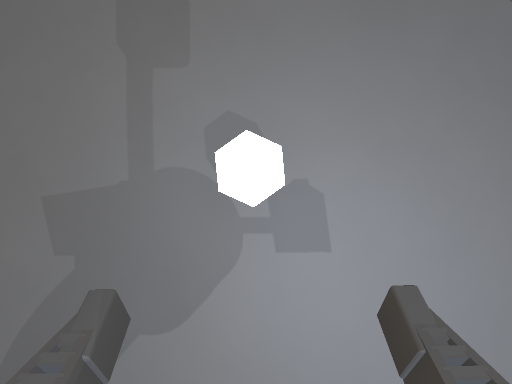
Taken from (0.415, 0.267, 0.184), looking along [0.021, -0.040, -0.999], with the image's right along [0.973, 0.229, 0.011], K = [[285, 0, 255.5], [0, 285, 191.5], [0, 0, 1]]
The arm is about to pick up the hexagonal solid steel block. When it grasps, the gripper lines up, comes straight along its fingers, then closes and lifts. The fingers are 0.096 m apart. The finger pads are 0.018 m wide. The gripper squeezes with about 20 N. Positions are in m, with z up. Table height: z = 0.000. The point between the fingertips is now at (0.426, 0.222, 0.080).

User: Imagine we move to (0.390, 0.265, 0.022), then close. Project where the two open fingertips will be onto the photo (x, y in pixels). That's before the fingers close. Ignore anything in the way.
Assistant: (124, 174) and (294, 172)

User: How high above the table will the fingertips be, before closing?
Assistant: 0.022 m

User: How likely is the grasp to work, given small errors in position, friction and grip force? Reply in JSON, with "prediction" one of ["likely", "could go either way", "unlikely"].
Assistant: {"prediction": "likely"}

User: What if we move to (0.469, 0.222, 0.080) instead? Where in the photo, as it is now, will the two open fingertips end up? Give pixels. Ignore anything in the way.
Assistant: (237, 330) and (491, 326)

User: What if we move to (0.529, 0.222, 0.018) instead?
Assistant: (341, 297) and (501, 294)

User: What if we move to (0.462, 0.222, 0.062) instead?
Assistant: (224, 305) and (443, 301)

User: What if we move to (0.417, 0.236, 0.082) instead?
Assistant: (106, 266) and (370, 263)
